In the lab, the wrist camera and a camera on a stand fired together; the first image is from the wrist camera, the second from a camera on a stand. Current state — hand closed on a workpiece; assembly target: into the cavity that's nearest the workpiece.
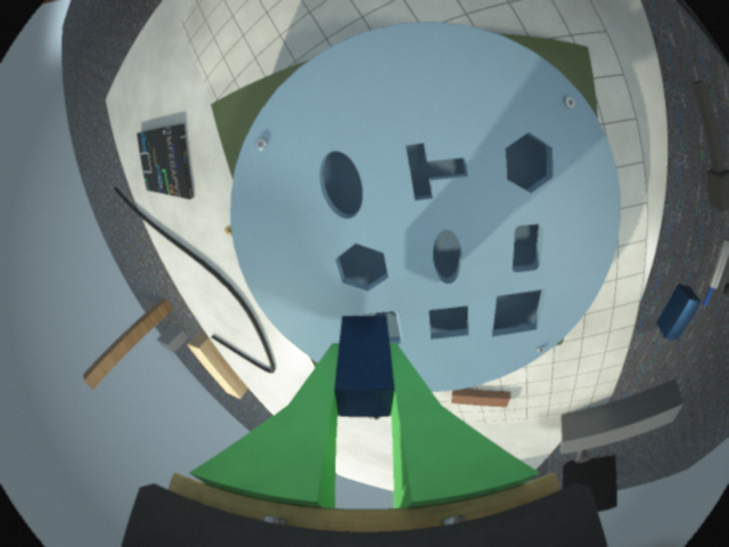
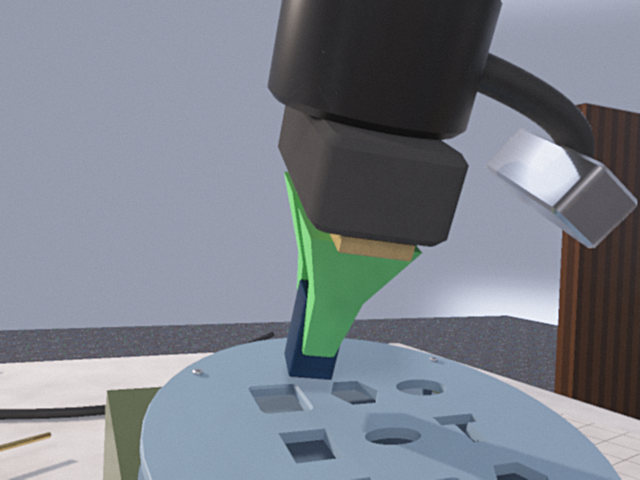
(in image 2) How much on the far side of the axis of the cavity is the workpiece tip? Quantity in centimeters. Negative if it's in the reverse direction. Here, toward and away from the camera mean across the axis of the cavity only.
0.68
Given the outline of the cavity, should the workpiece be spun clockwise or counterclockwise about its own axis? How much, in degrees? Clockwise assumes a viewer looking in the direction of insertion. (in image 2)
Counterclockwise, 12°
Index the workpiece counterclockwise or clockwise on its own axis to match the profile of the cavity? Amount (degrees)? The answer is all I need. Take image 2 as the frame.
Counterclockwise, 12°
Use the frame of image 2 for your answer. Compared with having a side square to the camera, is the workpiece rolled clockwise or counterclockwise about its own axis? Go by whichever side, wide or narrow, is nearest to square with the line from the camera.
Counterclockwise
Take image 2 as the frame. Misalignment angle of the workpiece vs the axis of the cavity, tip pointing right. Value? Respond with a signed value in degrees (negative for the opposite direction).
-4
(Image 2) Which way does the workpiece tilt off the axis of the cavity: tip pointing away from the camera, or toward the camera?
Away
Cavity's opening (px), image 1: x=377, y=330
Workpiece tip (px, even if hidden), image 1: x=364, y=331
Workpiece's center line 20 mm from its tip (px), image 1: x=364, y=368
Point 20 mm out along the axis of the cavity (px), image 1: x=373, y=362
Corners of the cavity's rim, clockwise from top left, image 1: x=352, y=315, x=395, y=312, x=401, y=342, x=361, y=345
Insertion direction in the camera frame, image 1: [0.13, -0.53, 0.84]
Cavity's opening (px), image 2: x=280, y=397
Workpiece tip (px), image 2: x=307, y=366
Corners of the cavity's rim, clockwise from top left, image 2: x=249, y=387, x=294, y=384, x=311, y=408, x=264, y=412
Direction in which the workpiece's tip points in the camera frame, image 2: [-0.20, 0.92, 0.35]
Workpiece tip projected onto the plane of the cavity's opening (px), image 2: x=303, y=393
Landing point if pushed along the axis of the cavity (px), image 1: x=367, y=312
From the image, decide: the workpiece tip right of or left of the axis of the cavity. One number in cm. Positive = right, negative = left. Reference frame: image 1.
-0.56
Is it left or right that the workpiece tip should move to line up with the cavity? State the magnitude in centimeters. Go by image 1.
Right, 0.56 cm
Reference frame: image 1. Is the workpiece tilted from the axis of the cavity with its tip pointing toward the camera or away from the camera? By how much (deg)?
Away, 3°
